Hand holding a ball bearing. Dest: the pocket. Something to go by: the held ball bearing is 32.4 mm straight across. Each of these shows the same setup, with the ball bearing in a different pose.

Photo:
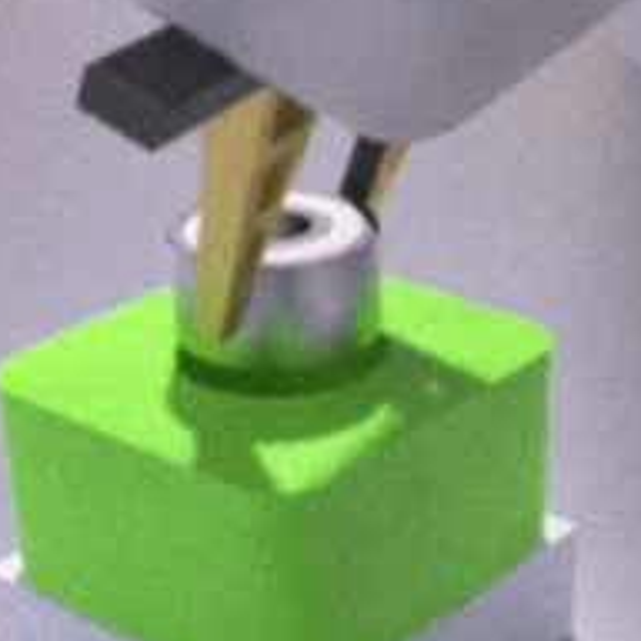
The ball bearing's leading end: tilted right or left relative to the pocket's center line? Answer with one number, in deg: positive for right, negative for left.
0.0
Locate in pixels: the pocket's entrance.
(280, 348)
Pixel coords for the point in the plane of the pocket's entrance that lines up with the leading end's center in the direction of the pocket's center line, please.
(280, 348)
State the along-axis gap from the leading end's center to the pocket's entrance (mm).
4.3 mm

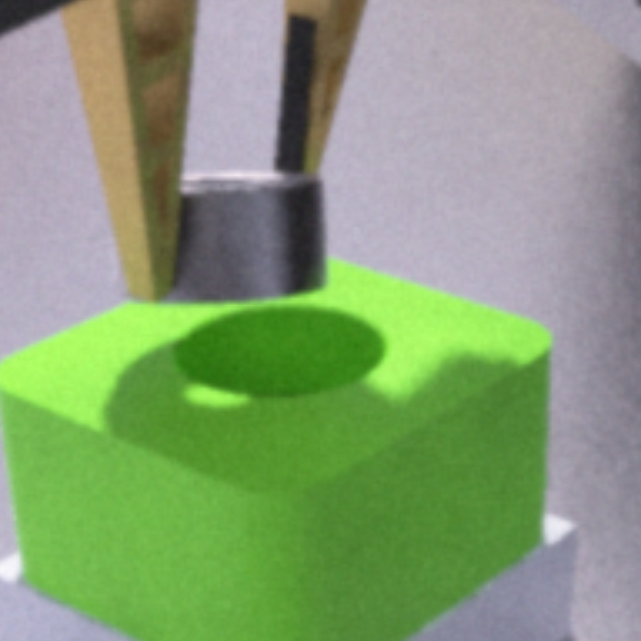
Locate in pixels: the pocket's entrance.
(280, 348)
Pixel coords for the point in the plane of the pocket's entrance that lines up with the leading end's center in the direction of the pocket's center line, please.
(227, 357)
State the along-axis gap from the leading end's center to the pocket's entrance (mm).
11.5 mm

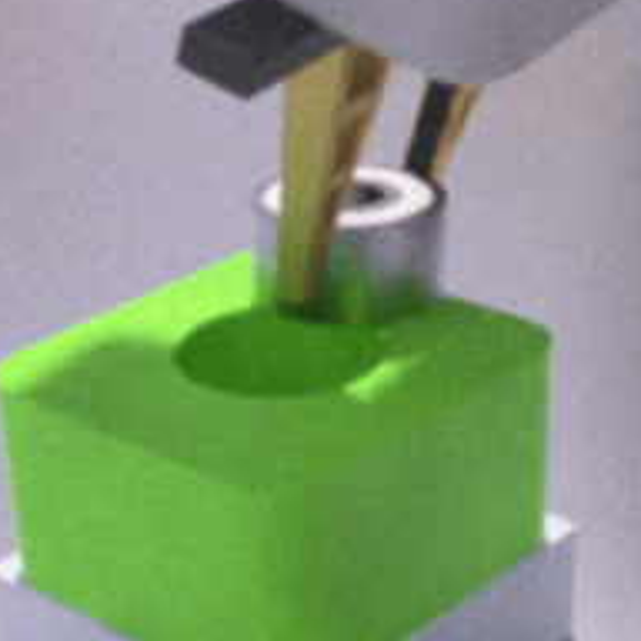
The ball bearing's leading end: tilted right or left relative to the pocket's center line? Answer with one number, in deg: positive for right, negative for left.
-0.6
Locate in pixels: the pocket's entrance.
(280, 348)
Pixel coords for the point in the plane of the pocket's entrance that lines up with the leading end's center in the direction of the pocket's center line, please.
(350, 292)
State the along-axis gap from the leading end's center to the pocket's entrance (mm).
0.8 mm

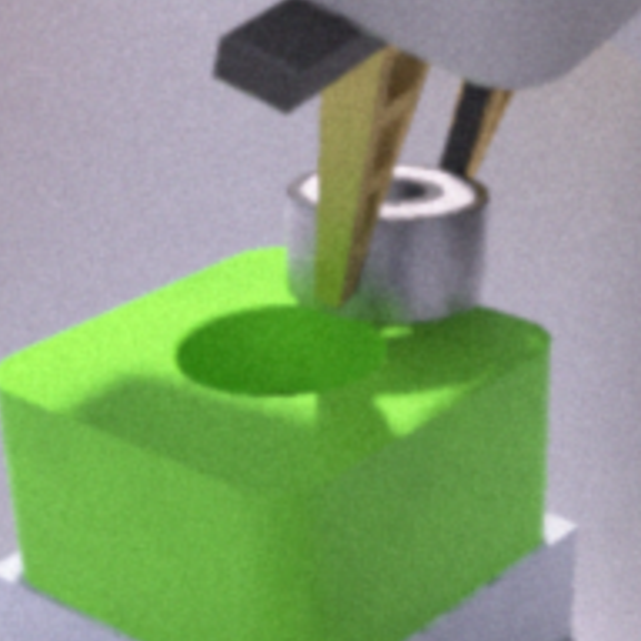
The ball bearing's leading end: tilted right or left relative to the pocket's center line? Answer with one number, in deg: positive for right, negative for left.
-2.9
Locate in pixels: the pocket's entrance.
(280, 348)
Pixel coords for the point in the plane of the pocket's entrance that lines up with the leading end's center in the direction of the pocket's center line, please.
(386, 310)
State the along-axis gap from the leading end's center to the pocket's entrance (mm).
4.1 mm

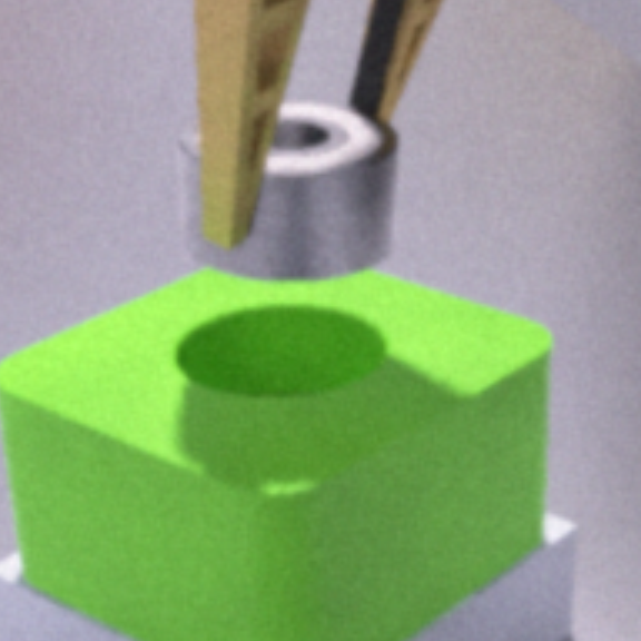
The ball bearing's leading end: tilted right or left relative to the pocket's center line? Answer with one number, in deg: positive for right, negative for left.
-2.4
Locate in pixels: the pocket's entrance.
(280, 348)
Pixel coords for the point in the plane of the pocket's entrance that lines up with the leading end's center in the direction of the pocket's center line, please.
(294, 348)
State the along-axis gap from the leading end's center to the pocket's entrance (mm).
18.3 mm

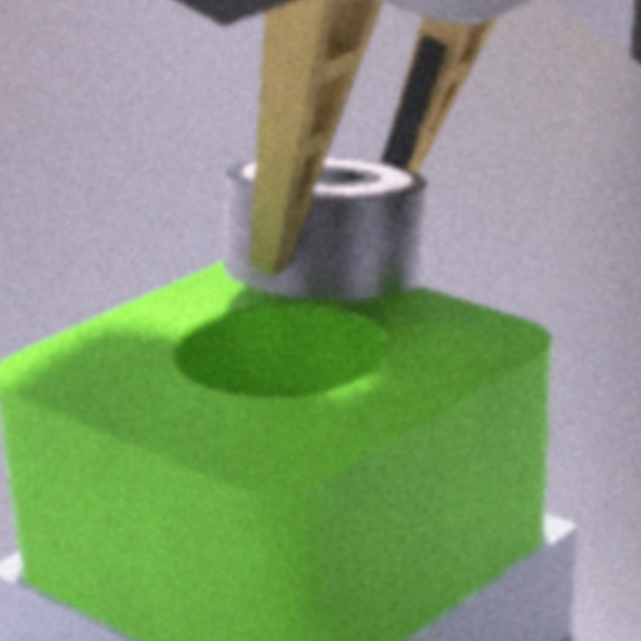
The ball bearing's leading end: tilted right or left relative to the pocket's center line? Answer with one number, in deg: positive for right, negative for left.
-5.1
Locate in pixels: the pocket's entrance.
(280, 348)
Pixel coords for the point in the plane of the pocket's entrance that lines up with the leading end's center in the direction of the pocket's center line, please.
(323, 299)
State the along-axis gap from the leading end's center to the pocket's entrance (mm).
4.6 mm

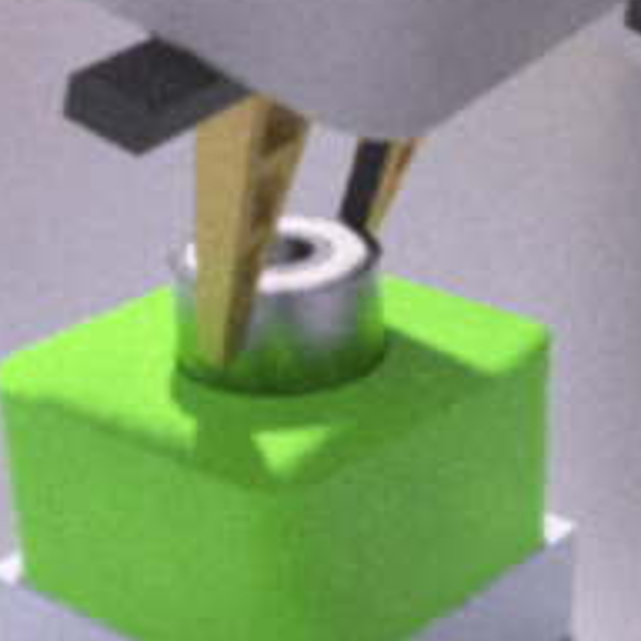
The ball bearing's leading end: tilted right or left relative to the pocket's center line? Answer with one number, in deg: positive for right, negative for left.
0.0
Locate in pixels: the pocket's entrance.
(280, 348)
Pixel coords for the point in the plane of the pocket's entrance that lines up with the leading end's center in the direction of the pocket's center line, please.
(280, 348)
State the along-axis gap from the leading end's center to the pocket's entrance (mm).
0.2 mm
